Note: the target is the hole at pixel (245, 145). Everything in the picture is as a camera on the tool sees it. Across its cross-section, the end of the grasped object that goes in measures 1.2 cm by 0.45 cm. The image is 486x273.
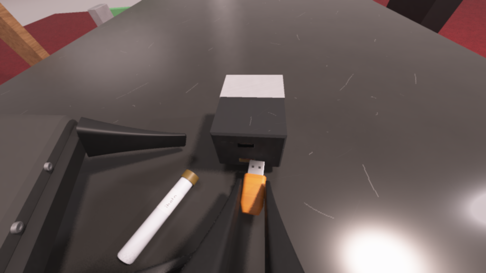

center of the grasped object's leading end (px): x=257, y=161
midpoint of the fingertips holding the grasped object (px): x=253, y=187
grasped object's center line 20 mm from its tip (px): x=253, y=185
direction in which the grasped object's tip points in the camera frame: [0.16, -0.83, 0.54]
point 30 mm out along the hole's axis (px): x=241, y=183
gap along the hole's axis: 2 mm
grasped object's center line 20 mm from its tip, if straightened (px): x=255, y=185
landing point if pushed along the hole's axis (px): x=257, y=159
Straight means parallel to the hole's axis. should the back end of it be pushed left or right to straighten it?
right
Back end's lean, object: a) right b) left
b
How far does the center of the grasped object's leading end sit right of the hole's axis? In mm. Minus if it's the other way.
10
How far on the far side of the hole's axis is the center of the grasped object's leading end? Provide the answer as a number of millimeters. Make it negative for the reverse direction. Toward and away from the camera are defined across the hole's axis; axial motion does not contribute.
19
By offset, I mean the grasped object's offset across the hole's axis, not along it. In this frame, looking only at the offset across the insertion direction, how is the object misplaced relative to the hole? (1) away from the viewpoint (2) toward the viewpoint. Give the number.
1
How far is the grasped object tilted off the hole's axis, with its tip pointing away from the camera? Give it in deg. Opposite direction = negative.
-6
